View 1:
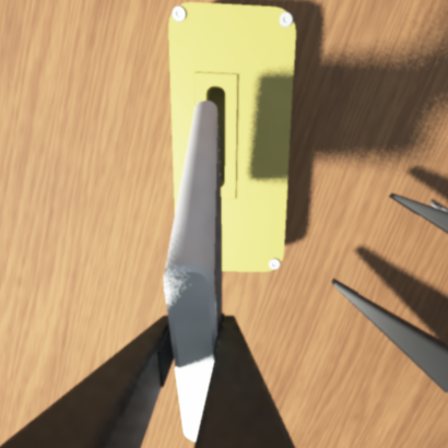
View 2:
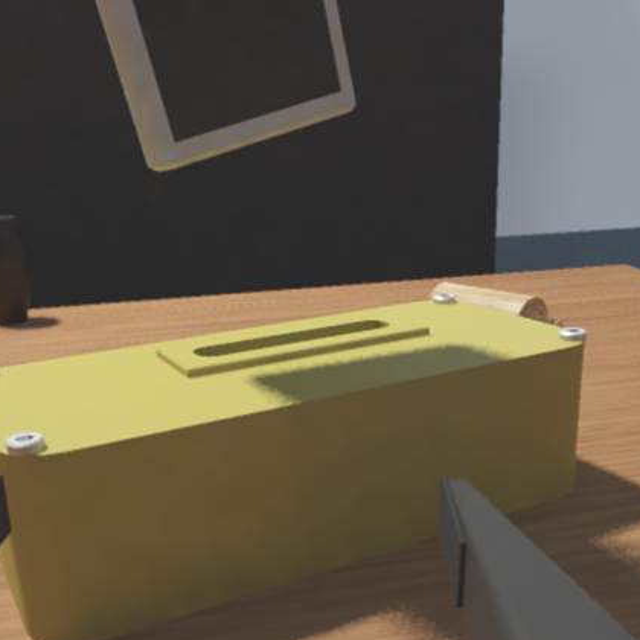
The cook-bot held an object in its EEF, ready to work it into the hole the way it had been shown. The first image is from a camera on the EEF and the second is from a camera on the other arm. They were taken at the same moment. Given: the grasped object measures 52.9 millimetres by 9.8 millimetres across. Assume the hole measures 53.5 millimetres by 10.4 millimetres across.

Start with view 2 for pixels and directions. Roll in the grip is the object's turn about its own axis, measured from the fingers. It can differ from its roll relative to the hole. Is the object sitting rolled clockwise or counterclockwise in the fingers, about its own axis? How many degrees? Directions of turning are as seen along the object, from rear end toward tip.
Clockwise, 0.5 degrees

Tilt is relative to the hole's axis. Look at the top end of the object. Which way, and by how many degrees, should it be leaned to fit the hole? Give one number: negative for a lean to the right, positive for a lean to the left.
-10.8°

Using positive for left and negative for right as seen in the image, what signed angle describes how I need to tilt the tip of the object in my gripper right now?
10.8°

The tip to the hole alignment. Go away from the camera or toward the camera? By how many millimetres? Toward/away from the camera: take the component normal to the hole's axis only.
Away, 1 mm

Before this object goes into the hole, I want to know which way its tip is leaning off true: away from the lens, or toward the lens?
Away from the lens

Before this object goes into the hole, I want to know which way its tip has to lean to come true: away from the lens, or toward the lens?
Toward the lens

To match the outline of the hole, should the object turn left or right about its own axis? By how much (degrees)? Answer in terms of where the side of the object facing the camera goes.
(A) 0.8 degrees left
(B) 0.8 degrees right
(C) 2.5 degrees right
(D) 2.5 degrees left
D

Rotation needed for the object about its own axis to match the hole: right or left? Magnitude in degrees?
Left, 2.5 degrees
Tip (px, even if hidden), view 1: (209, 160)
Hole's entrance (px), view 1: (215, 139)
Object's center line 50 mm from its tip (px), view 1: (206, 205)
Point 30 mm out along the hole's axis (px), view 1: (213, 143)
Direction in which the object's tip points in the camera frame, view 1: [-0.08, -0.57, 0.82]
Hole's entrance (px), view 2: (295, 337)
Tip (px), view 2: (257, 138)
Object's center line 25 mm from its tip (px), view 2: (227, 19)
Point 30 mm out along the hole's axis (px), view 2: (289, 214)
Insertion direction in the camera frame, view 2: [0.03, 0.93, 0.36]
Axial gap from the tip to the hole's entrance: 47 mm
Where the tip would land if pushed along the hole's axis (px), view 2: (270, 339)
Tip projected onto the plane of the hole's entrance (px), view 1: (213, 151)
